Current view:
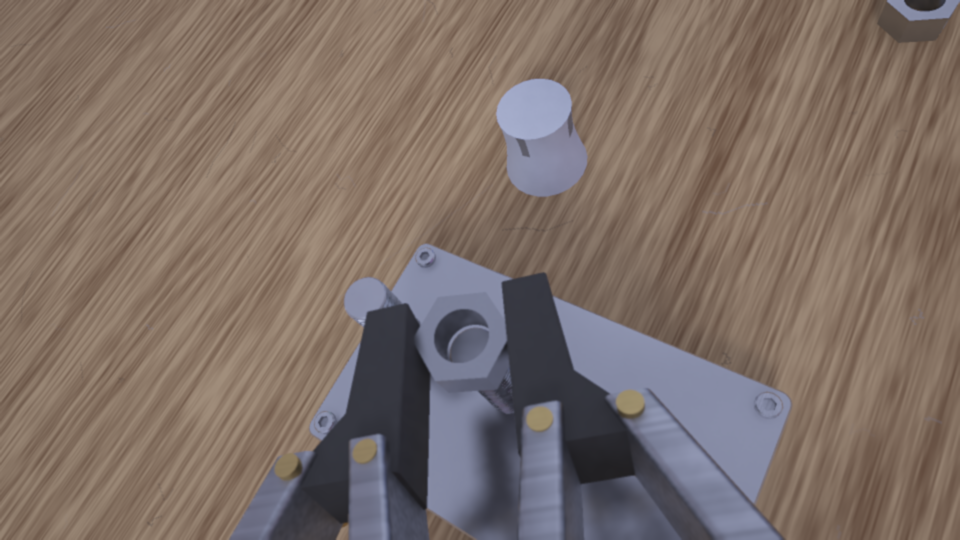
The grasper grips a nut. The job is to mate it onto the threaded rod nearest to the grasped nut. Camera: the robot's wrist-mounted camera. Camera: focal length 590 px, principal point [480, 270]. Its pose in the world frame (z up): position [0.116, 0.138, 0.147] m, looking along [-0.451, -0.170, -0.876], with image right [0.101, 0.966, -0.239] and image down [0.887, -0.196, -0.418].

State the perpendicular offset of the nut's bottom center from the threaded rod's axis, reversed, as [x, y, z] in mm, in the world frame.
[0.1, 0.0, 0.0]
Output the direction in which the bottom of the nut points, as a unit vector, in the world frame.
[0.01, 0.00, -1.00]
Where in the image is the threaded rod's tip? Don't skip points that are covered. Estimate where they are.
[473, 350]
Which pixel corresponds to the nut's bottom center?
[473, 350]
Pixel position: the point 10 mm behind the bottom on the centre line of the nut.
[461, 335]
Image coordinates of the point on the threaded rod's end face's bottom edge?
[473, 375]
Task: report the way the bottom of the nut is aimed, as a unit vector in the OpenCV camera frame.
[0.24, 0.43, 0.87]
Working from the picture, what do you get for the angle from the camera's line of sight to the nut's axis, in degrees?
23.4°
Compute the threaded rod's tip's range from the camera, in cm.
13.7 cm
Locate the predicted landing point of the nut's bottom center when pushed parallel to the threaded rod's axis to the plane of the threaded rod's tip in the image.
[473, 350]
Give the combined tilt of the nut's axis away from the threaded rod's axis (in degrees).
0.7°
